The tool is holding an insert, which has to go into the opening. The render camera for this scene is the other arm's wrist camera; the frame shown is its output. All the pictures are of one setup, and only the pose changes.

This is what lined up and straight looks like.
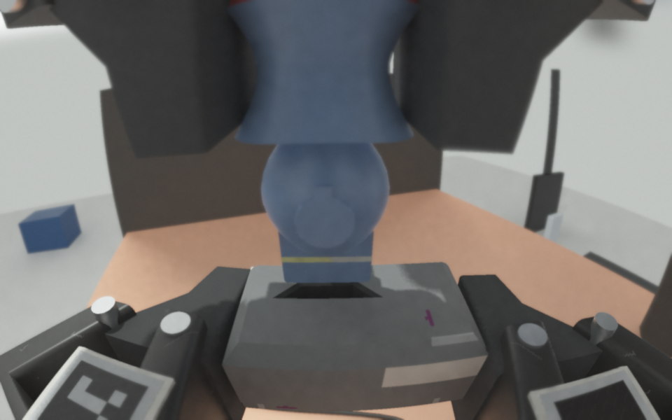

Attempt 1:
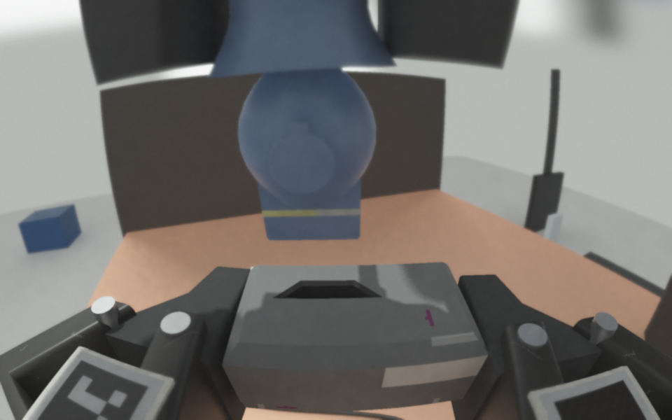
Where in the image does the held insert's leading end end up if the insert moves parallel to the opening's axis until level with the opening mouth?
(316, 287)

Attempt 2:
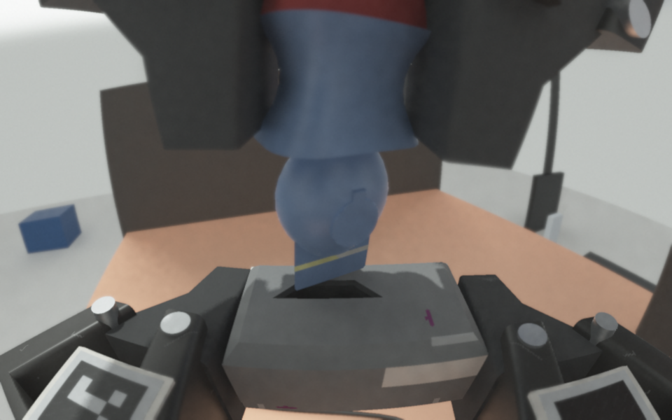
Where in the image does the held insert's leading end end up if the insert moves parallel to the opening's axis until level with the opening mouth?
(328, 279)

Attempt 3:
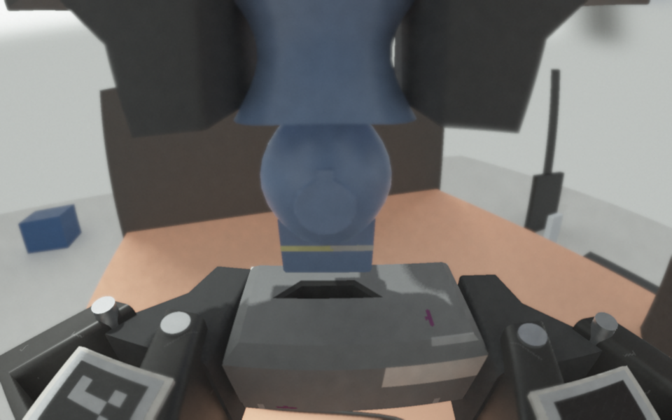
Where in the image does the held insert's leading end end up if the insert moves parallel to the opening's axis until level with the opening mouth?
(328, 289)

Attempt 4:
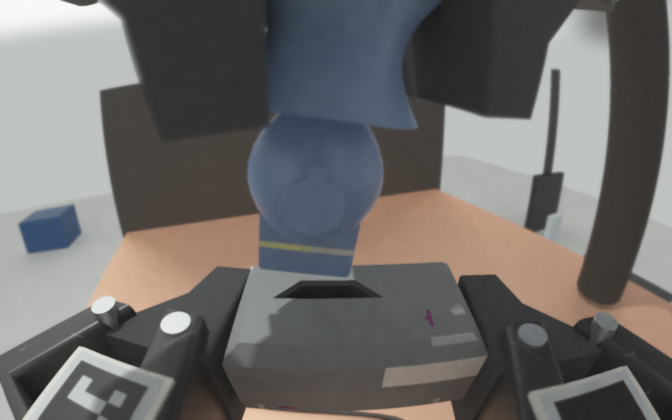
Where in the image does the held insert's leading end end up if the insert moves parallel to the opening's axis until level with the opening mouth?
(306, 295)

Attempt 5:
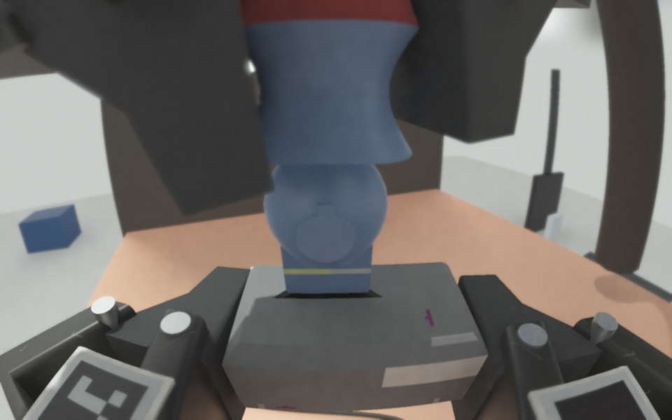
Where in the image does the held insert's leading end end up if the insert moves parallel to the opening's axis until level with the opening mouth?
(327, 288)

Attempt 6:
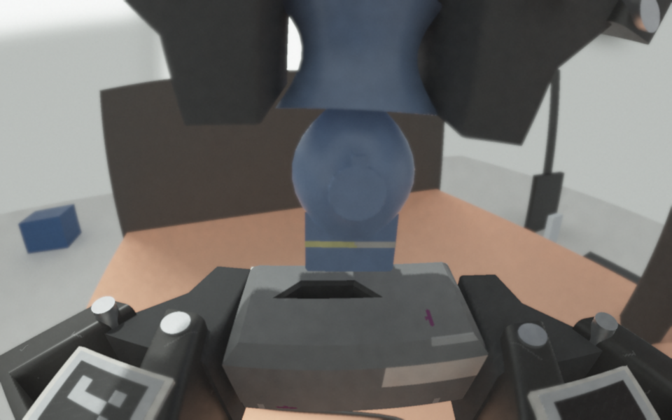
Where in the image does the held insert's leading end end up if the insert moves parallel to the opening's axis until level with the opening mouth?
(348, 288)
